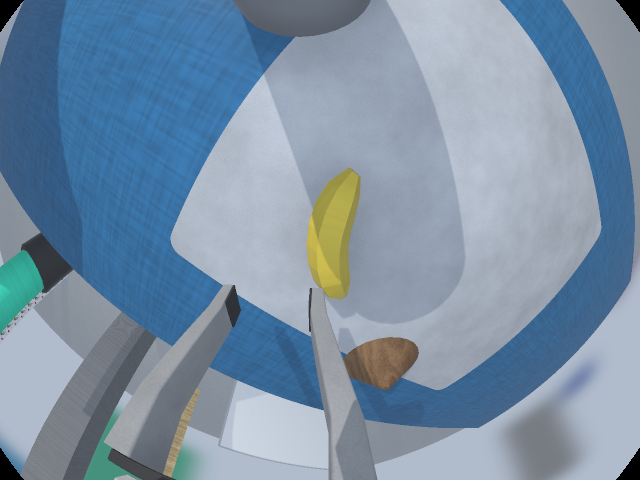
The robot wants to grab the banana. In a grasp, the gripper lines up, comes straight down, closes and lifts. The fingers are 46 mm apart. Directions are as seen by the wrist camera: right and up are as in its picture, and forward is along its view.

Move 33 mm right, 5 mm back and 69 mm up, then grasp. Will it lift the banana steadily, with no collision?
Yes

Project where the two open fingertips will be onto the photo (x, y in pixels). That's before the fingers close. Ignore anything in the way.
(287, 186) and (365, 186)

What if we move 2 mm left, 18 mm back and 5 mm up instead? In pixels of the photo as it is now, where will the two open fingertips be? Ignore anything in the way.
(223, 296) and (304, 300)

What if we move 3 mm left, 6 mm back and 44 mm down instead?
(237, 362) and (306, 368)
